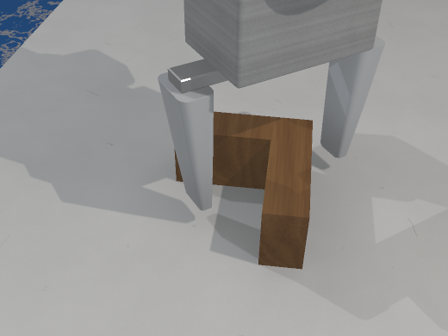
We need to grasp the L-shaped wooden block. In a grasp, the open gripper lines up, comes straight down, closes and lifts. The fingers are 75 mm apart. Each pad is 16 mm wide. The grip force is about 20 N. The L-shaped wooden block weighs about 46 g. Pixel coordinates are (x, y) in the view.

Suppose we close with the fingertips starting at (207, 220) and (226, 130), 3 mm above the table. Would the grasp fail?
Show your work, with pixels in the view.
Way in: clear.
The fingers overlap it by 29 mm from their tips.
Width at the pads: 19 mm
Once gripped, the pads press on it head-on.
Weight: about 46 g
Center of mass: (261, 172), 28 mm horizontally from the middle of where it's gripped
The pads can hold that.
Answer: No
